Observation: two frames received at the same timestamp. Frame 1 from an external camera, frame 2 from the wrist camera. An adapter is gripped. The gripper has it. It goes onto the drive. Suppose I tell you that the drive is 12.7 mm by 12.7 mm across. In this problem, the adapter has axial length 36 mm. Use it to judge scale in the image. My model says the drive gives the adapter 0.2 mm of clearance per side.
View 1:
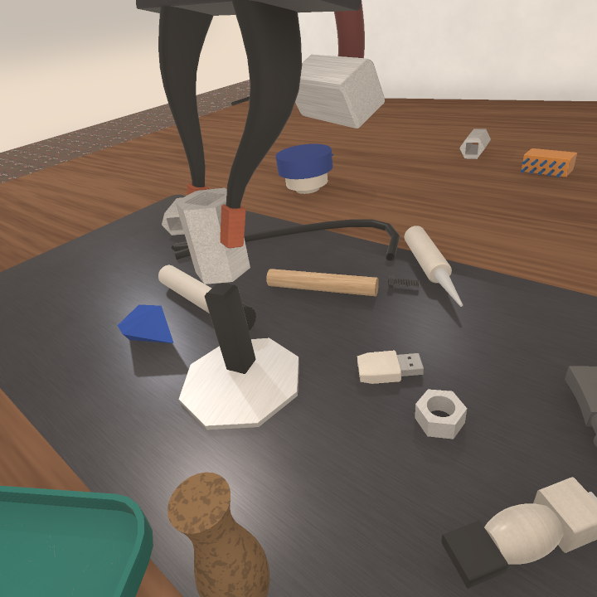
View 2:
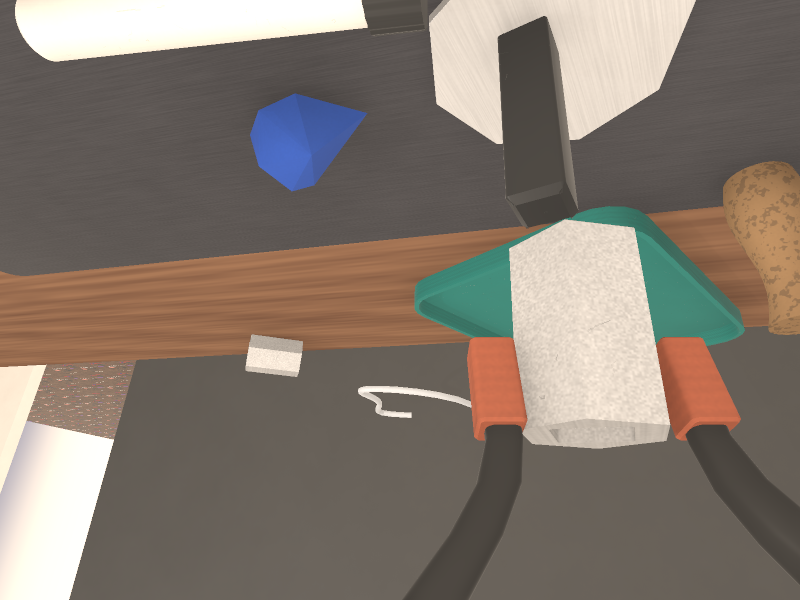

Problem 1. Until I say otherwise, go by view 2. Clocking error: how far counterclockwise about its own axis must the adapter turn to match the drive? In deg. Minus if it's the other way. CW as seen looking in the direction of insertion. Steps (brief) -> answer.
Across its leading end, its midline runs from (515, 263) to (634, 244)
Matched to the drive, that would run from (517, 266) to (634, 241)
So it's rolled about 7° clockwise
Answer: +7
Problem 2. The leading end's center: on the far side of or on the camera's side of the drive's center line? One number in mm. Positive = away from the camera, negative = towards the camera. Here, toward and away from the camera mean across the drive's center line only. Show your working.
View 2: leading end at (572, 254), drive at (543, 211)
View 1: leading end at (223, 270), drive at (220, 288)
Let g be the gap along the axis, d the offset away from view 2's camera, and s the offset to the right in view 2
s ≈ 5.0 mm
In view 2 it looks 9.2 mm out along the axis: 0.83 g + 0.56 d - 0.02 s = 9.2
In view 1 it looks 8.0 mm out along the axis: 0.86 g - 0.32 d - 0.41 s = 8.0
Solving: g = 11.5 mm, d = -0.5 mm
Answer: -0.5
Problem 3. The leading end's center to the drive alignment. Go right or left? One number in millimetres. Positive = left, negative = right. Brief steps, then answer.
Leading end at (572, 254), drive at (543, 211)
Gap along the axis ≈ 11.5 mm
Pushed straight on, it lands at (567, 207)
Its miss has a component of 24.4 px right
Scale that way ≈ 4.93 px/mm
Offset = 24.4 / 4.93 = 4.9 mm
Answer: +4.9
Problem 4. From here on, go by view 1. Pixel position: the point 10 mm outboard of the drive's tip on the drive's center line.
(215, 271)
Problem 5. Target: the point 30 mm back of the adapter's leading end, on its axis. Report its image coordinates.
(208, 211)
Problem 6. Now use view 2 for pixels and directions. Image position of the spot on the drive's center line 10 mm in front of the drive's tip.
(546, 251)
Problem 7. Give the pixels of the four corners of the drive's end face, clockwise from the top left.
(511, 205), (561, 191), (574, 218), (526, 229)
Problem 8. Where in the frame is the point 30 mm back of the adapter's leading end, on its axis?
(589, 401)
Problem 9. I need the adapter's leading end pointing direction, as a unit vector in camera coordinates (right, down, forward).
[0.05, -0.90, 0.43]
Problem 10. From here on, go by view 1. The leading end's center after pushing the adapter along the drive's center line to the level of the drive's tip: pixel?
(228, 290)
